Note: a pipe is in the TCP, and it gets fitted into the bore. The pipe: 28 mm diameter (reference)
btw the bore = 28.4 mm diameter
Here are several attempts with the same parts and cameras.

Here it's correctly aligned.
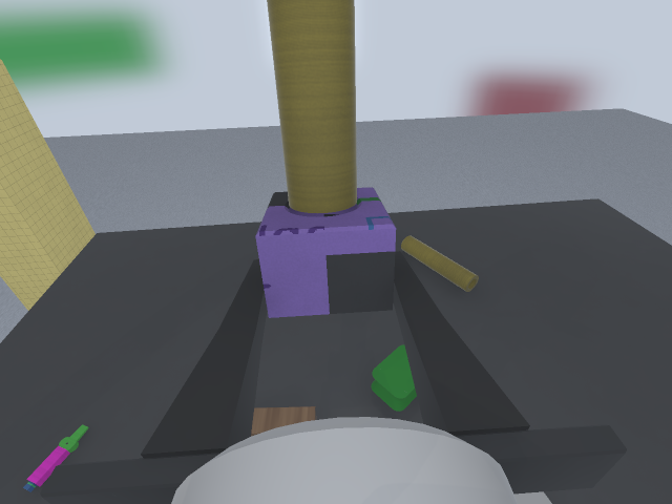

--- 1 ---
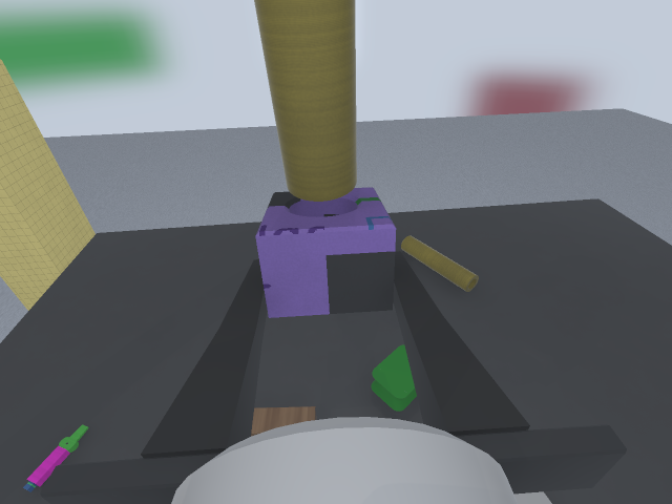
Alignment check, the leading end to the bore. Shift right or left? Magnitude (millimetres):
0 mm
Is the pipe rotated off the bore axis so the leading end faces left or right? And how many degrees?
2 degrees right
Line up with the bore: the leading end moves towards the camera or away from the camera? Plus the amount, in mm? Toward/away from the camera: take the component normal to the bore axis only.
0 mm
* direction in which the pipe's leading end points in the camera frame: [0.05, 0.73, 0.69]

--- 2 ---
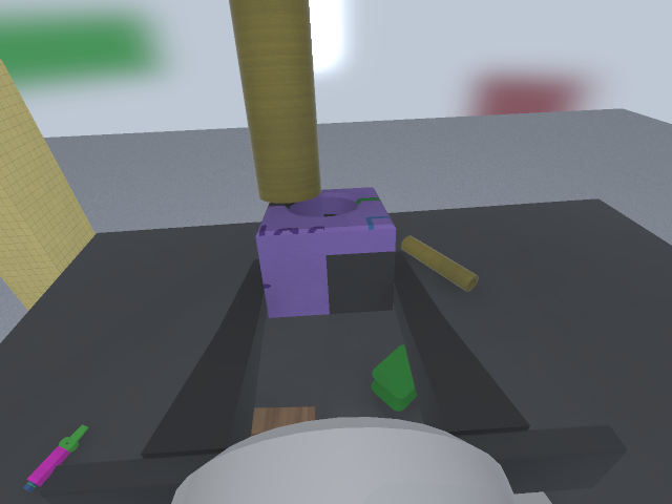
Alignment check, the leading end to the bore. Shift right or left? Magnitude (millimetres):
14 mm right
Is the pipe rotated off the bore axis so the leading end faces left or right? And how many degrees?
0 degrees
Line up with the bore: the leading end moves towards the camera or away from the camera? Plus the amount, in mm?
16 mm towards
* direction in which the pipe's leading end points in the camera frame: [0.04, 0.89, 0.45]

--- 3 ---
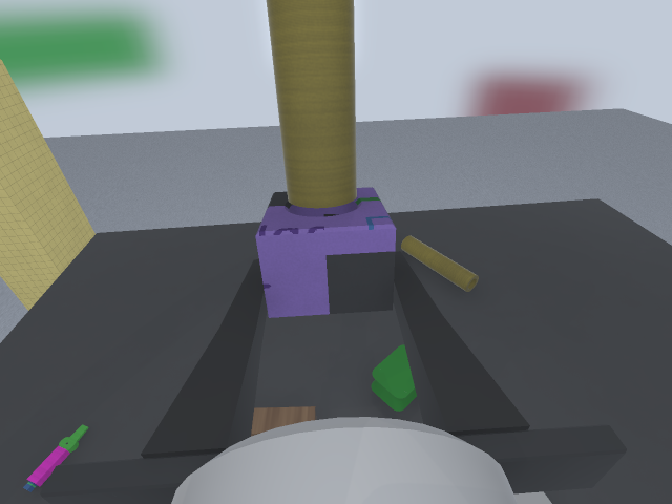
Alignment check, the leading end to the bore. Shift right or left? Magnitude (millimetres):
0 mm
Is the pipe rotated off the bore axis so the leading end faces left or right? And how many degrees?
0 degrees
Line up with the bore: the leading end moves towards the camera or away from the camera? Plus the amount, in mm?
0 mm
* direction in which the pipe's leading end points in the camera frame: [0.04, 0.89, 0.45]

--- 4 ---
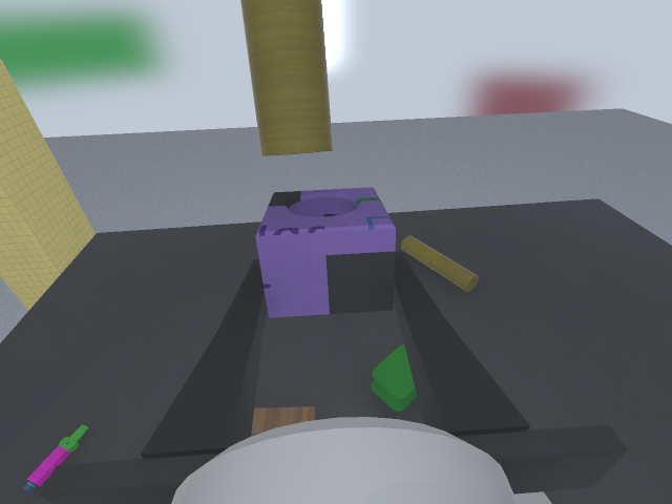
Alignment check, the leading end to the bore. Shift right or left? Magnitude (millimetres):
9 mm right
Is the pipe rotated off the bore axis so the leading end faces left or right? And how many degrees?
1 degree right
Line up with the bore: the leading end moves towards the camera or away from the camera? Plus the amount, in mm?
4 mm towards
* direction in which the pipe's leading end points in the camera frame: [0.08, 0.96, 0.28]

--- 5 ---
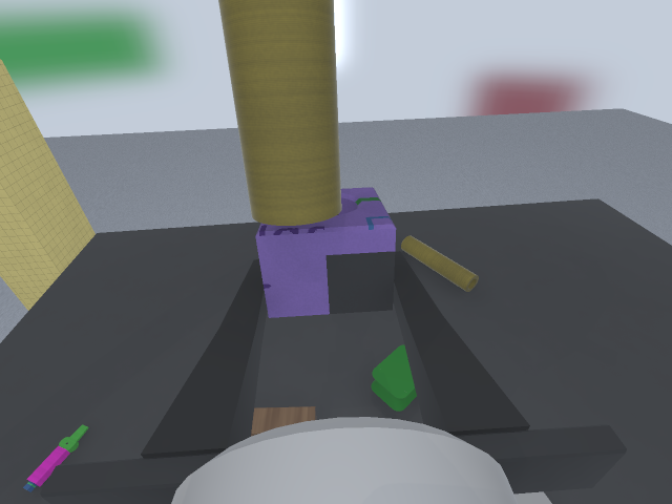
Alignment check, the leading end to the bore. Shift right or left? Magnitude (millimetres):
9 mm right
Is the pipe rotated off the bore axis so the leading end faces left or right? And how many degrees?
0 degrees
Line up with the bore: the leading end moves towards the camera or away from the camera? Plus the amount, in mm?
32 mm away
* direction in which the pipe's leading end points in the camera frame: [0.04, 0.91, 0.41]

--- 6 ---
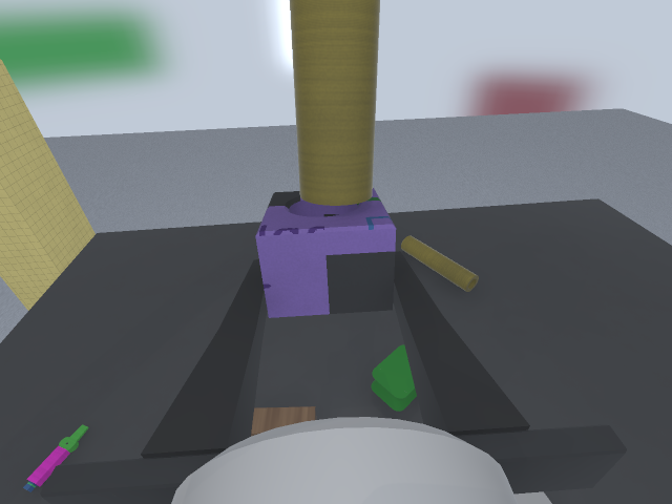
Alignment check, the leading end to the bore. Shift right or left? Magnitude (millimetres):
5 mm left
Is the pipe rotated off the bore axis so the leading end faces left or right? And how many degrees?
2 degrees left
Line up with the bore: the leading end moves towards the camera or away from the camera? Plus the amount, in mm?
5 mm away
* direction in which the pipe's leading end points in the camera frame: [0.01, 0.90, 0.43]

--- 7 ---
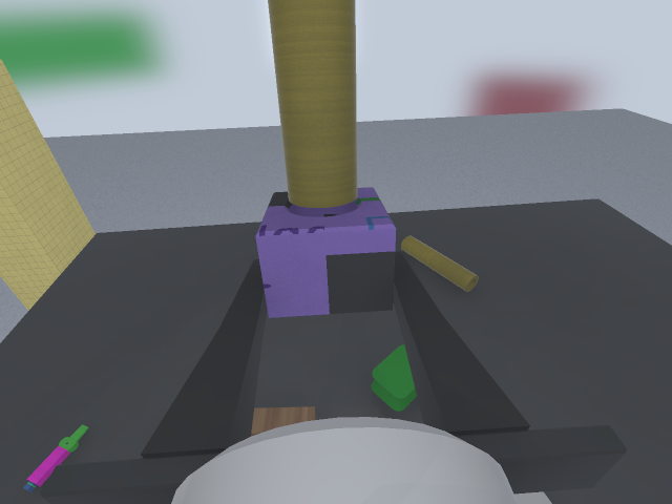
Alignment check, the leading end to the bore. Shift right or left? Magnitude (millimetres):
0 mm
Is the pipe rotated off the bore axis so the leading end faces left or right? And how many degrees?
0 degrees
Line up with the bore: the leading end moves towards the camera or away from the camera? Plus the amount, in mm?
0 mm
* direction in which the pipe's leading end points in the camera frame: [0.04, 0.90, 0.44]
